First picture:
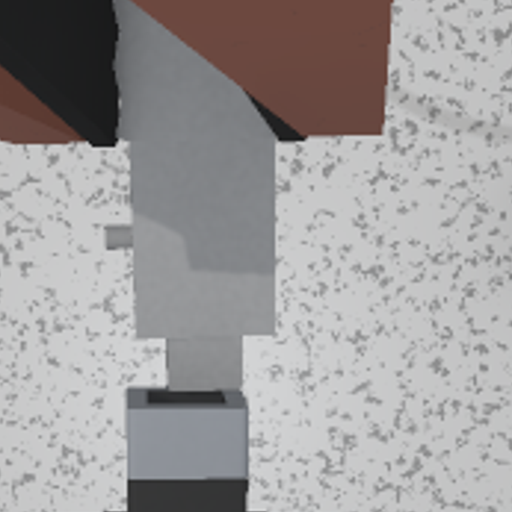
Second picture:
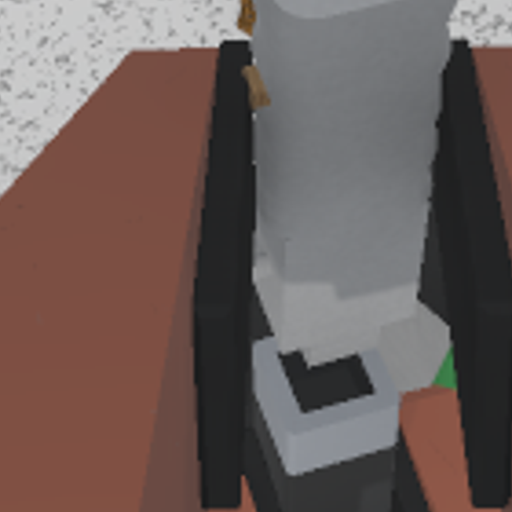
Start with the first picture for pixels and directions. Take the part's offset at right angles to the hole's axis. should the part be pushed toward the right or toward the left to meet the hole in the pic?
toward the left

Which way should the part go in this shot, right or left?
It should go left.

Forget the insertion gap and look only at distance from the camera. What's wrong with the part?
Too far from the camera.

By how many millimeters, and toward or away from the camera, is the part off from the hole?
3.8 mm away from the camera.

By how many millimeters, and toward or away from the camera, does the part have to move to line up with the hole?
3.8 mm toward the camera.

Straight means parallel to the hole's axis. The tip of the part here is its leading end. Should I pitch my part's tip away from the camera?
No.
